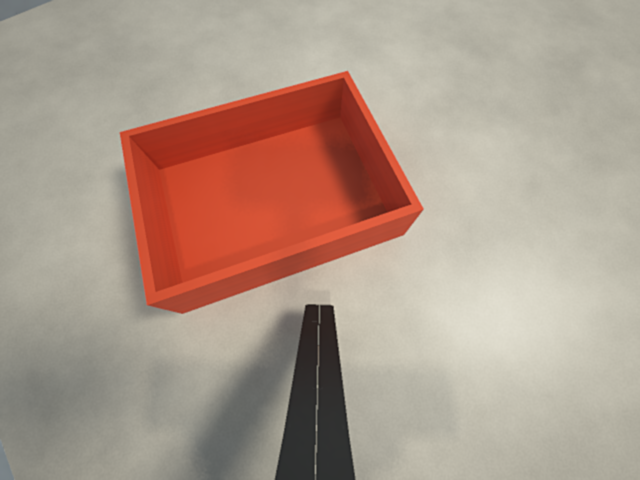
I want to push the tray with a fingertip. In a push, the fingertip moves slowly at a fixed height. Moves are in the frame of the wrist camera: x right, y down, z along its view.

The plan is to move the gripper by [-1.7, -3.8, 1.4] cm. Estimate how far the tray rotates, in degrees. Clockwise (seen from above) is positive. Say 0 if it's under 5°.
0

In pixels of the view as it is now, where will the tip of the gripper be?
[286, 227]

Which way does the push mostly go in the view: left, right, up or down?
up

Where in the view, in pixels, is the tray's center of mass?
[270, 191]

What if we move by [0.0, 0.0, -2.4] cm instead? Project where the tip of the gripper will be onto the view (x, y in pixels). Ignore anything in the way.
[319, 325]

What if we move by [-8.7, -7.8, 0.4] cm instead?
[132, 139]
